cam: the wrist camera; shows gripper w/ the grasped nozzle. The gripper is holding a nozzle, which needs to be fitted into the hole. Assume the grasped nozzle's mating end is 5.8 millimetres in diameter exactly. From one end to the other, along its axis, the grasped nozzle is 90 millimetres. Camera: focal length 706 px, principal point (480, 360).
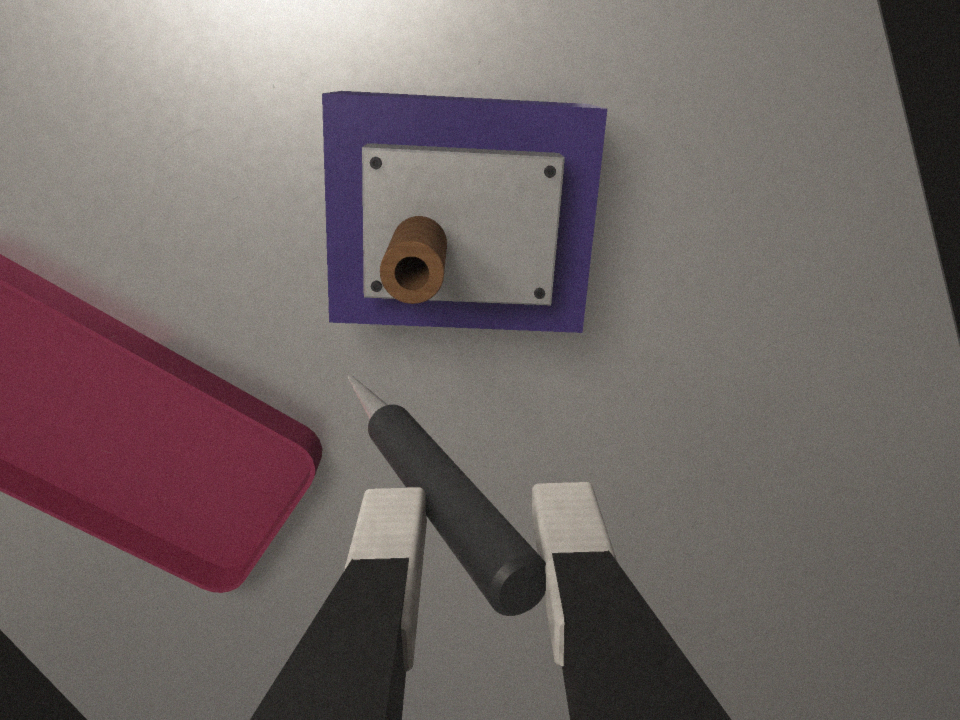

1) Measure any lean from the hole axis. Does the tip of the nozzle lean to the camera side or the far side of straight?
It leans to the far side, by 11.5°.
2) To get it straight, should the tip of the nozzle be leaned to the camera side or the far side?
Lean it 11.5° to the camera side.
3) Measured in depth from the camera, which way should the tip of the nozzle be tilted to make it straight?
Toward the camera
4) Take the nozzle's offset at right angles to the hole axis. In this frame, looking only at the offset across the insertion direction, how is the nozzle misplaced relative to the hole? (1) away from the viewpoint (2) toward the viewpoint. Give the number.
1
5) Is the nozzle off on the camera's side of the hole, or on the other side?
the other side
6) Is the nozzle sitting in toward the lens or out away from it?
out
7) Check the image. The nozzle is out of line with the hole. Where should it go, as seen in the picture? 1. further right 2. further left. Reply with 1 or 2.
1
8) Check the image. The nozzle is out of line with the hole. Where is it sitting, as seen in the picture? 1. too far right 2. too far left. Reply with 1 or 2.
2
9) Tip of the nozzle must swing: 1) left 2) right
2
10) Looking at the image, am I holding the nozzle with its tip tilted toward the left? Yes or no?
Yes
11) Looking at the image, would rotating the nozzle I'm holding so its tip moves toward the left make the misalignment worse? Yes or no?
Yes
